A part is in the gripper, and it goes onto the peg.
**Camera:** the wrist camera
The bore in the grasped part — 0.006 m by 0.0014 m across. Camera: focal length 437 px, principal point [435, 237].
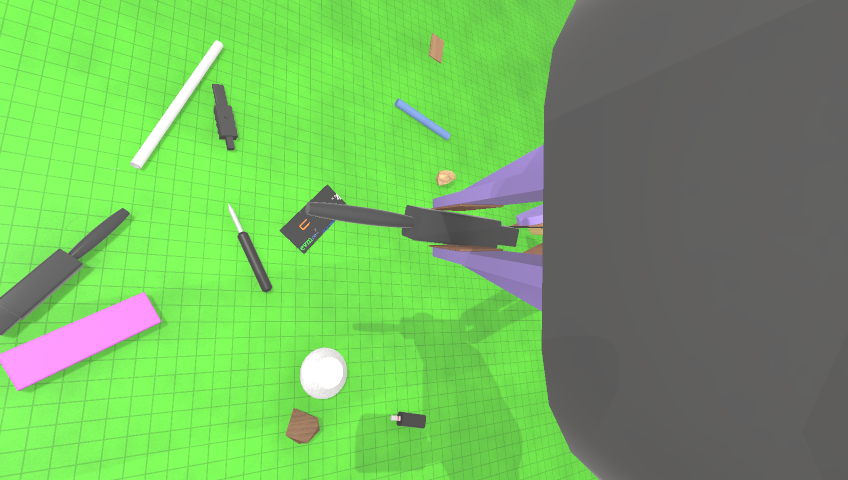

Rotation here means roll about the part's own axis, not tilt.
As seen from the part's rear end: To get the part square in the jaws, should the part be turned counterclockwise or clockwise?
counterclockwise
